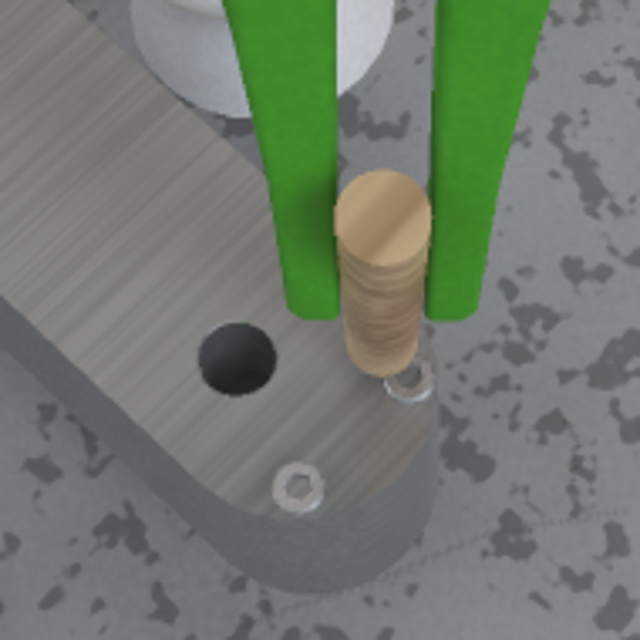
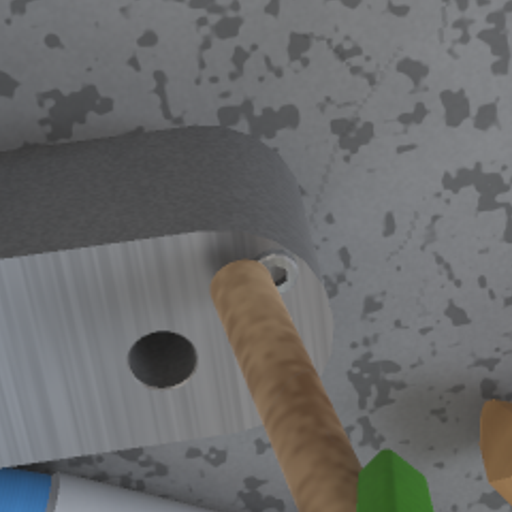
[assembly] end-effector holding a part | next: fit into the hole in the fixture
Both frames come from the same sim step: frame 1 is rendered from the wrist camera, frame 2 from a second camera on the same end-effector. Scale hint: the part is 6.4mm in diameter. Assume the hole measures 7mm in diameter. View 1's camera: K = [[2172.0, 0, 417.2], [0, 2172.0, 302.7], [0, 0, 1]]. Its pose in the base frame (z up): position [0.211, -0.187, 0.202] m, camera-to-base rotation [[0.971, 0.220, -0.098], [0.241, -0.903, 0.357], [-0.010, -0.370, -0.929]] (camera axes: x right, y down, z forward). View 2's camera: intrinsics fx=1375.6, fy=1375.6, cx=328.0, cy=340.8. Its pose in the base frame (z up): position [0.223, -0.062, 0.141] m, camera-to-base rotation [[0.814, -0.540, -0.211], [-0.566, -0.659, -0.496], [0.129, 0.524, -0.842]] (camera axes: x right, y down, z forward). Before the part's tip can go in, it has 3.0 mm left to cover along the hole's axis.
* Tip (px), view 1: [381, 341]
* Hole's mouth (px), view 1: [237, 357]
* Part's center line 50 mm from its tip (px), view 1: [383, 226]
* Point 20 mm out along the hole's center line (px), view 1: [216, 273]
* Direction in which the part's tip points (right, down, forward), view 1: [-0.02, 0.17, 0.99]
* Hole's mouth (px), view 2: [162, 361]
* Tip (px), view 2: [240, 286]
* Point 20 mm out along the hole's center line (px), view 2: [168, 476]
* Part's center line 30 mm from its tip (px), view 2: [330, 489]
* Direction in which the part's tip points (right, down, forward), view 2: [-0.30, -0.60, 0.74]
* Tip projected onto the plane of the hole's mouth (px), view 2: [238, 271]
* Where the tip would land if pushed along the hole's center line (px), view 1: [382, 352]

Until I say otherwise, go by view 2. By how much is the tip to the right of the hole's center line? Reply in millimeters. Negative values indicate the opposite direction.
8.7

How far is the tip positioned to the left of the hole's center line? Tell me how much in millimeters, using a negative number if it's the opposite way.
-8.7

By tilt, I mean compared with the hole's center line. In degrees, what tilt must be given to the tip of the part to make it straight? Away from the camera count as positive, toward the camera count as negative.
+7°

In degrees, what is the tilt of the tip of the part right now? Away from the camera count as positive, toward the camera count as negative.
-7°

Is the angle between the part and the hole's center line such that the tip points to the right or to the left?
Left

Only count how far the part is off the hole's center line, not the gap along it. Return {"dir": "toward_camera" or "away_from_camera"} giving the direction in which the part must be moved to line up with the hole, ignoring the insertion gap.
{"dir": "away_from_camera"}
